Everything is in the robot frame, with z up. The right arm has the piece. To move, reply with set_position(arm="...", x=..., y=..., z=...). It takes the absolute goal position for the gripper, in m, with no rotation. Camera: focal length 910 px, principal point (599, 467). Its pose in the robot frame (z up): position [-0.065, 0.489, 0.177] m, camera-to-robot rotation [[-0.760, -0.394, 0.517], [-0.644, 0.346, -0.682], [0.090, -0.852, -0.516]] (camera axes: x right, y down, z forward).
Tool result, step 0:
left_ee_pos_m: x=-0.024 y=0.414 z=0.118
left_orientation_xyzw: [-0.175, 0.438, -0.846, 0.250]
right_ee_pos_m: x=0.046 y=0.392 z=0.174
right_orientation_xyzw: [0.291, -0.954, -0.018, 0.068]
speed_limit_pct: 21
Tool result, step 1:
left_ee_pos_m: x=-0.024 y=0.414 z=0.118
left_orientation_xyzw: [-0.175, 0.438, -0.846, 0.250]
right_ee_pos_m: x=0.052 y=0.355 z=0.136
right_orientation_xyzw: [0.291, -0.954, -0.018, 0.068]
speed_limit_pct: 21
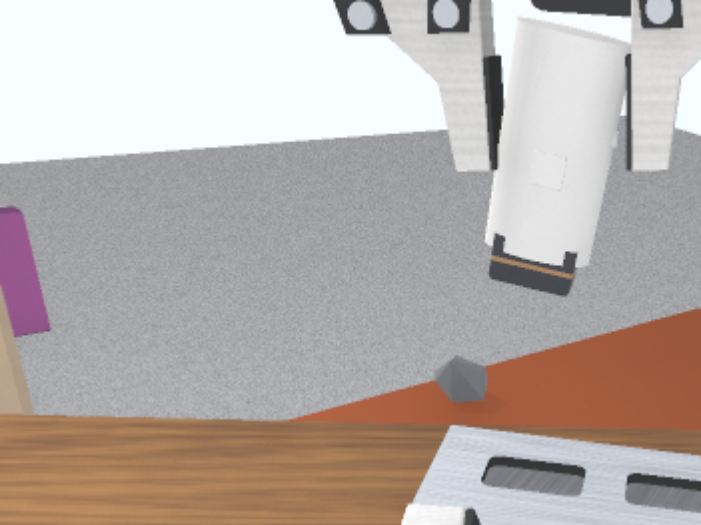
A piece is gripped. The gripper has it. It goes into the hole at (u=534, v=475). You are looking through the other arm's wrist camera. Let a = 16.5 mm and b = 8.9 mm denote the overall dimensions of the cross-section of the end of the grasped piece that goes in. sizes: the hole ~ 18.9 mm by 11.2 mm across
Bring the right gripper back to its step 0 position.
set_position(arm="right", x=0.046, y=0.392, z=0.174)
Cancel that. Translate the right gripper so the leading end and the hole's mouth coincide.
set_position(arm="right", x=0.029, y=0.376, z=0.109)
